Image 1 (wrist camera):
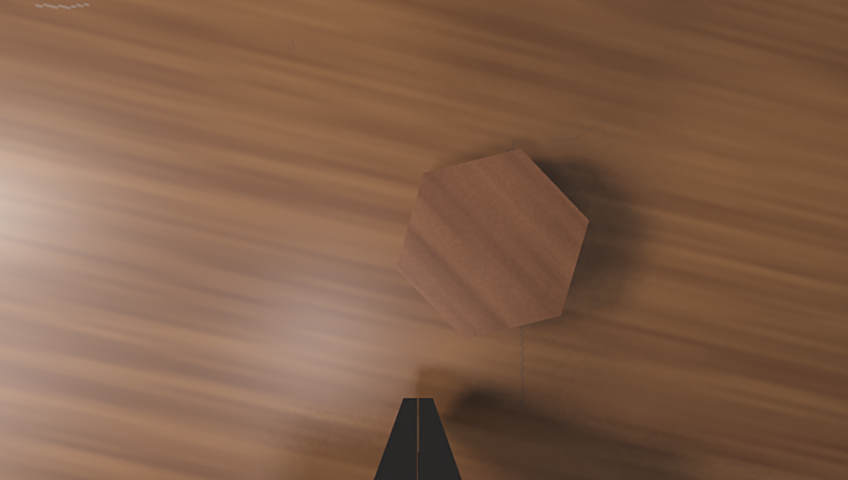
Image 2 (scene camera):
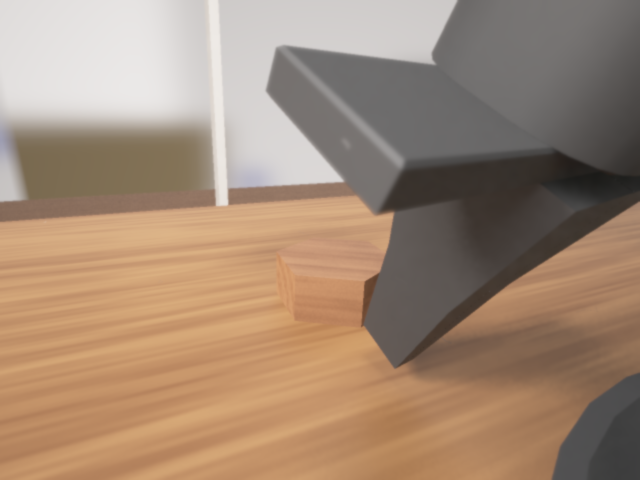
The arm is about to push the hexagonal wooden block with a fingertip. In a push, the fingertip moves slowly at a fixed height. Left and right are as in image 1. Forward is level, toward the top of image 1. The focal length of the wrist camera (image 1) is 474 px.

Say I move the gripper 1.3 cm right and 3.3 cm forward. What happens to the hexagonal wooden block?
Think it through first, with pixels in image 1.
The push goes from [418, 414] to [464, 295].
In image 1, it goes mostly up.
The center of mass is at [487, 243].
The push's line passes through the center of mass.
Pushing up, through the center of mass, slides it with almost no turn.
Answer: It slides along with almost no turn.
